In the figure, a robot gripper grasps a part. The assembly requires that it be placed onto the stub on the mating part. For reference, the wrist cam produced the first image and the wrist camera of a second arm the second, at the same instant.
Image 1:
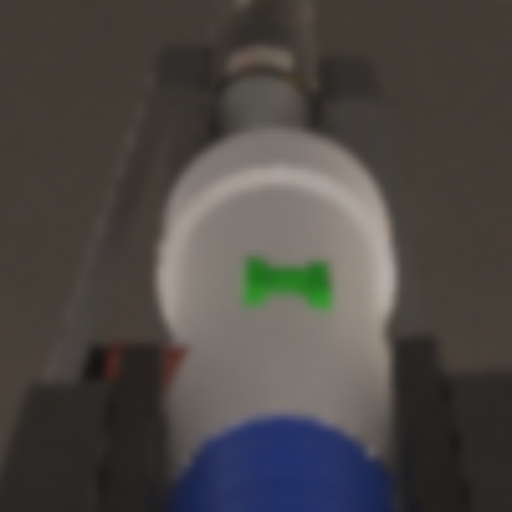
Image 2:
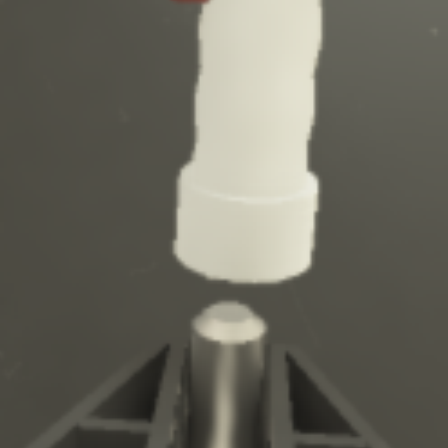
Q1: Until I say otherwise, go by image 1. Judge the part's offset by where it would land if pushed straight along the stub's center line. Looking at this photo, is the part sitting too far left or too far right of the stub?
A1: It's sitting too far right.

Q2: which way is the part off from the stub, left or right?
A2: right
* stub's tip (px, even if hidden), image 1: [260, 217]
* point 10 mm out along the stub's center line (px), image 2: [235, 231]
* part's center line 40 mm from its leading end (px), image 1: [281, 472]
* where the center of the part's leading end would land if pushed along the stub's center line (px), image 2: [239, 309]

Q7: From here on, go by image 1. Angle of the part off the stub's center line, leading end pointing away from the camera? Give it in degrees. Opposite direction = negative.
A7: 0
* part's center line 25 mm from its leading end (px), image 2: [259, 39]
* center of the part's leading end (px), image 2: [242, 255]
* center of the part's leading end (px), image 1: [275, 234]
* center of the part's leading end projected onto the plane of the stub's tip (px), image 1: [275, 205]
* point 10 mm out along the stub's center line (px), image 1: [260, 262]
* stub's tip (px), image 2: [230, 312]

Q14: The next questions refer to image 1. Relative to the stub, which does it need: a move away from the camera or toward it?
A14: away
